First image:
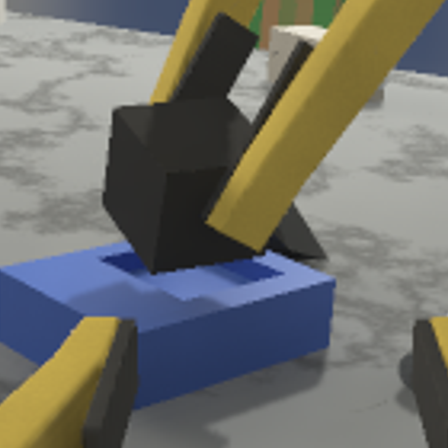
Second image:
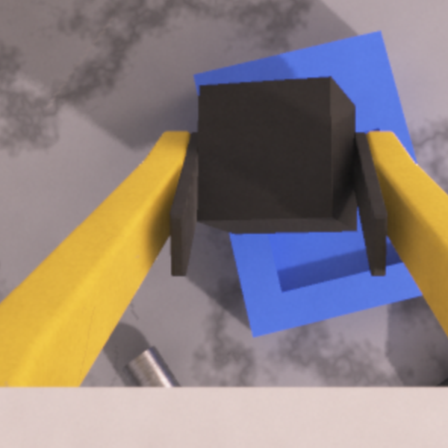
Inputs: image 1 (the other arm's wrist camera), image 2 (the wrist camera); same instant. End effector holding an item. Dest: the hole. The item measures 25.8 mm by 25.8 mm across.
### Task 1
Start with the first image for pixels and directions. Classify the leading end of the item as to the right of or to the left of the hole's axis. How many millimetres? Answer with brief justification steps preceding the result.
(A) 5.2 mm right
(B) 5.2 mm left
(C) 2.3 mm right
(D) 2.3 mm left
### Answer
Bottom at (182, 230), hole at (191, 266)
Gap along the axis ≈ 11.5 mm
Pushed straight in, it lands at (179, 282)
Its miss has a component of 10.9 px to the left
Scale that way ≈ 4.65 px/mm
Offset = 10.9 / 4.65 = 2.3 mm
Answer: D
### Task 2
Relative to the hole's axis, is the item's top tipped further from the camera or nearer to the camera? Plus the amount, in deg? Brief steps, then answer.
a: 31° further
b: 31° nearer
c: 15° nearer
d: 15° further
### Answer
If it were straight, the item would be seen about 72° from end-on
It's seen about 57° from end-on
Its top leans 72 - 57 = 15° nearer to the camera, so its bottom points further from the camera
Answer: c
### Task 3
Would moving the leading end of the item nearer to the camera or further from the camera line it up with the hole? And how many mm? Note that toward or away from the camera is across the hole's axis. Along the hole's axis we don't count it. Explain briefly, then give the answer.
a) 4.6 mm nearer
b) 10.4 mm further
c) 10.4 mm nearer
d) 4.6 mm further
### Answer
Bottom at (182, 230), hole at (191, 266)
Gap along the axis ≈ 11.5 mm
Pushed straight in, it lands at (179, 282)
Its miss has a component of 16.7 px nearer to the camera
Scale that way ≈ 1.61 px/mm
Offset = 16.7 / 1.61 = 10.4 mm
Answer: b
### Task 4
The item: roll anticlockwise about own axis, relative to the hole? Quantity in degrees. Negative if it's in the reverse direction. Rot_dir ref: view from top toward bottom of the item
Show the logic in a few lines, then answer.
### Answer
Across its bottom, its midline runs from (125, 239) to (236, 222)
Matched to the hole, that would run from (133, 247) to (229, 214)
So it's rolled about 14° clockwise
Answer: -14
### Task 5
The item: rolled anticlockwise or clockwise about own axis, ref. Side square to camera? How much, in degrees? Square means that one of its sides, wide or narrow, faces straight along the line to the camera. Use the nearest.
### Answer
30° anticlockwise
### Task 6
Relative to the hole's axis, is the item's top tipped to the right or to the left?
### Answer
right
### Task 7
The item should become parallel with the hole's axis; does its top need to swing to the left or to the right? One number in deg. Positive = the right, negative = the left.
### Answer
-5
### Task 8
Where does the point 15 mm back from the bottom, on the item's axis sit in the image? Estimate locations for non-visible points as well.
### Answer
(192, 169)
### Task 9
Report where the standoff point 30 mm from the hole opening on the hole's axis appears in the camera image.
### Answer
(200, 133)
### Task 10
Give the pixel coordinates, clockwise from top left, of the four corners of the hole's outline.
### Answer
(96, 258), (197, 236), (285, 273), (184, 300)
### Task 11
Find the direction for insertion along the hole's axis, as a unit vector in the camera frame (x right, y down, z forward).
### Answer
[-0.08, 0.94, 0.32]
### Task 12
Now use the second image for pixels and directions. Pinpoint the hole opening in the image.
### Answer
(331, 208)
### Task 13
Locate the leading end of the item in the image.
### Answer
(295, 170)
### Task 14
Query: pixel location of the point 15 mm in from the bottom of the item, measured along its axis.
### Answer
(275, 157)
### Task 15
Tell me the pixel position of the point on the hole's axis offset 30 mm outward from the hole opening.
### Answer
(340, 195)
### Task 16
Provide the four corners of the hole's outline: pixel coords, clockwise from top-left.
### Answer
(250, 159), (379, 127), (414, 259), (281, 292)
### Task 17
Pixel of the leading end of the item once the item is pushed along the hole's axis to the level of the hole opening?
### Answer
(294, 176)
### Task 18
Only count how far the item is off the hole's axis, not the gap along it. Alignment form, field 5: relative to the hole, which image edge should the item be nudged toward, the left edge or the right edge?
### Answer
Right edge
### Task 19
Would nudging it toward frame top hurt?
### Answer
Yes
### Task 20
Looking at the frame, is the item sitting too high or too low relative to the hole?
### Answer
Too high
